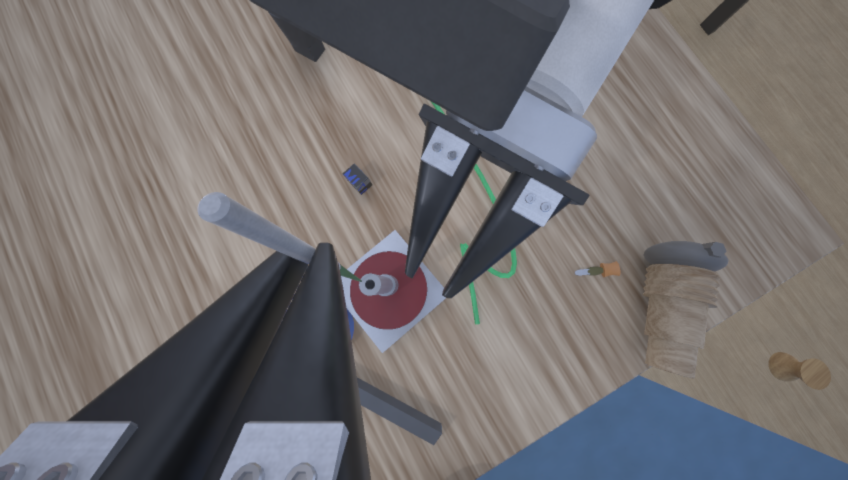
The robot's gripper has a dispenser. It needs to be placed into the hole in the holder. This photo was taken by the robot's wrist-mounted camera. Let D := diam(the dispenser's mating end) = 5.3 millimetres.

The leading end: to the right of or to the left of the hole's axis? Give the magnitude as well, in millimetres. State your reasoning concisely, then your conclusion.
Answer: Leading end at (361, 281), hole at (370, 284)
Gap along the axis ≈ 0.2 mm
Pushed straight in, it lands at (361, 281)
Its miss has a component of 8.9 px to the left
Scale that way ≈ 1.61 px/mm
Offset = 8.9 / 1.61 = 5.5 mm
=> 5.5 mm left
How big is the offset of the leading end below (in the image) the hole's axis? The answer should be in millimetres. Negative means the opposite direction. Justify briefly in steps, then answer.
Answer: Leading end at (361, 281), hole at (370, 284)
Gap along the axis ≈ 0.2 mm
Pushed straight in, it lands at (361, 281)
Its miss has a component of 3.4 px toward the top of the picture
Scale that way ≈ 1.62 px/mm
Offset = 3.4 / 1.62 = 2.1 mm
=> -2.1
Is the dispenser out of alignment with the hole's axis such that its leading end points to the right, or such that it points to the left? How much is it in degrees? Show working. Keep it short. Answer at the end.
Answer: Leading end at (361, 281)
50 mm back along its center line: (337, 269)
If it were straight, that would be at (333, 278)
The difference has a component of 2.9 px to the right
At about 2.21 px/mm, that's 2.9 / 2.21 = 1.3 mm
Its rear end leans asin(1.3 / 50) = 1° that way, so its leading end points to the left
=> 1° left
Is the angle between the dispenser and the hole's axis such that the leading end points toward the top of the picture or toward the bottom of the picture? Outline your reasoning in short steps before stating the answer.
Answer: Leading end at (361, 281)
50 mm back along its center line: (337, 269)
If it were straight, that would be at (333, 278)
The difference has a component of 9.6 px toward the top of the picture
At about 2.23 px/mm, that's 9.6 / 2.23 = 4.3 mm
Its rear end leans asin(4.3 / 50) = 5° that way, so its leading end points toward the bottom of the picture
=> down
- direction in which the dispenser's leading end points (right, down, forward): [-0.03, 0.23, 0.97]
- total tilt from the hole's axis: 5°
